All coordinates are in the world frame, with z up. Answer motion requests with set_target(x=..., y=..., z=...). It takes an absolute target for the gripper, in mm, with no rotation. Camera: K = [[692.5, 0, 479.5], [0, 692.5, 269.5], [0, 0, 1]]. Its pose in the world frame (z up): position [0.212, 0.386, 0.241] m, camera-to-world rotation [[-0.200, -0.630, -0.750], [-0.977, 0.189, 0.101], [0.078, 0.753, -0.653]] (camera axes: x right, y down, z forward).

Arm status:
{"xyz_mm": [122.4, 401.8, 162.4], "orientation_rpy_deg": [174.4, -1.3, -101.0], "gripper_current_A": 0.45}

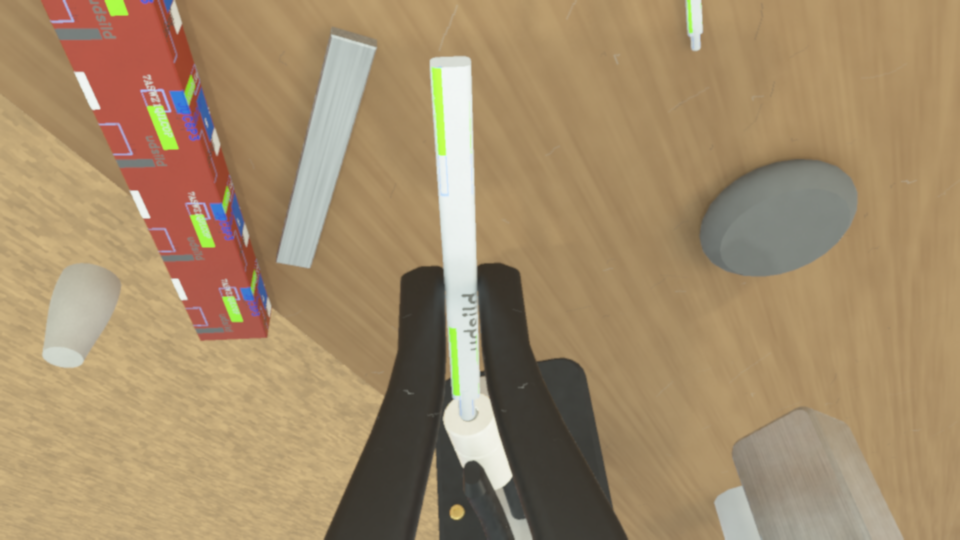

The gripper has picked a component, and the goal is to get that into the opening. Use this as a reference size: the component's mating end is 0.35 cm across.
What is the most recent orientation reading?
[174.4, -1.3, -101.0]

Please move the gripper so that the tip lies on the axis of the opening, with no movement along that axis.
set_target(x=122.0, y=402.4, z=158.5)

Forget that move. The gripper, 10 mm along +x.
set_target(x=132.4, y=401.8, z=162.4)
